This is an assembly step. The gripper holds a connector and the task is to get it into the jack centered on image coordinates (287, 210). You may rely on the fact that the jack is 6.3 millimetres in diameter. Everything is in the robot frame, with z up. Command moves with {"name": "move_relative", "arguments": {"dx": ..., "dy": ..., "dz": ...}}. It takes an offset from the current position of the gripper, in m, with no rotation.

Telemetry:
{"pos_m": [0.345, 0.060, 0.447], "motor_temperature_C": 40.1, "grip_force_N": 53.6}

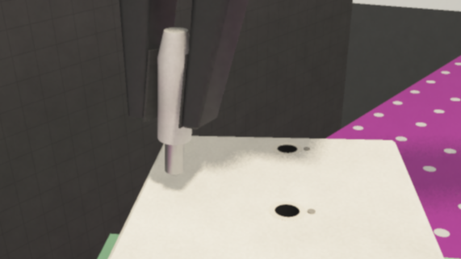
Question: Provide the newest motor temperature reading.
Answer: 40.1 C

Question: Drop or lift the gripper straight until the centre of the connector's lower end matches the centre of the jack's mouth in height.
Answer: {"name": "move_relative", "arguments": {"dx": 0.000, "dy": 0.000, "dz": -0.004}}
